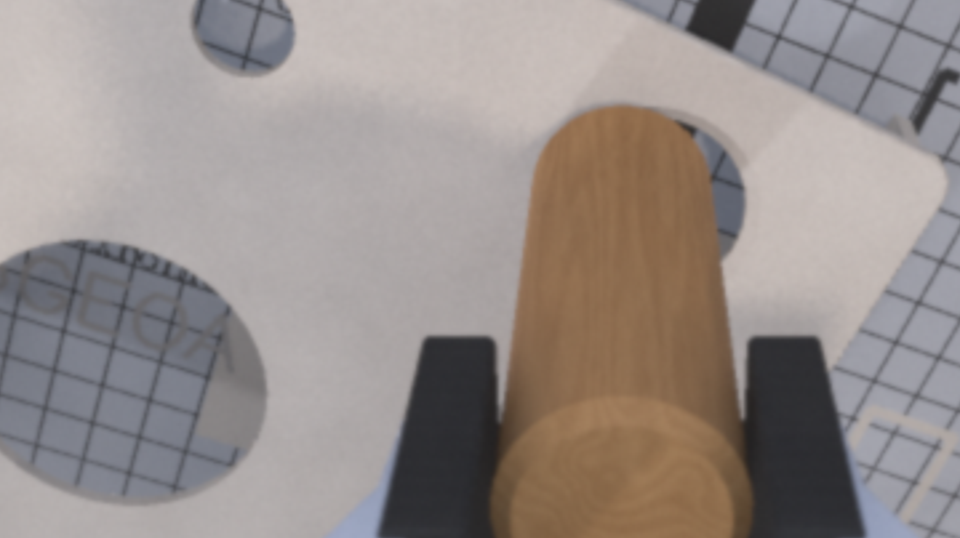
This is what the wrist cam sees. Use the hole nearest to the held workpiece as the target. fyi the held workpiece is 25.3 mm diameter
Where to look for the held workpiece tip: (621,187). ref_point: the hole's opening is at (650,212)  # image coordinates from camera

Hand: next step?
Tilt the held workpiece's rear end 3° away from the camera, pivoting on its tip. Shift the held workpiece 3.9 mm right and 5.0 mm away from the camera. Then guide it straight in.
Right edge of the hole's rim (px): (746,207)
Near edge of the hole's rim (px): (646,120)
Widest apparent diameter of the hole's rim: 193 px
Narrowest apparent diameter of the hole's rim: 176 px
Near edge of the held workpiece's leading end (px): (618,114)
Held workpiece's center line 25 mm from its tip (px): (621,259)
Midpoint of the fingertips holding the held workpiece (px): (621,440)
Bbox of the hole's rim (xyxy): [553, 120, 746, 297]
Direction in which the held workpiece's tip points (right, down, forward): [0.00, -0.51, 0.86]
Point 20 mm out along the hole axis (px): (654,276)
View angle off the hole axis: 25°
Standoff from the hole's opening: 2.1 mm
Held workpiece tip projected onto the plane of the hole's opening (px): (621,181)
